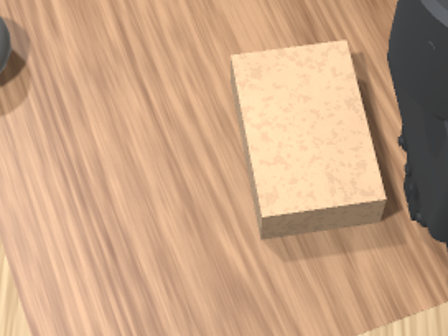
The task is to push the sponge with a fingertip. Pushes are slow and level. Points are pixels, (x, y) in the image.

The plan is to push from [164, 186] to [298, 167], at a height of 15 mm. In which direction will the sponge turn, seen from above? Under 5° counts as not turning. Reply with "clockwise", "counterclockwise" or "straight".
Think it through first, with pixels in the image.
In the image, it goes mostly right.
The center of mass is at [304, 137].
The push's line passes below the center of mass.
Pushing right, below the center of mass, turns it counterclockwise.
Answer: counterclockwise
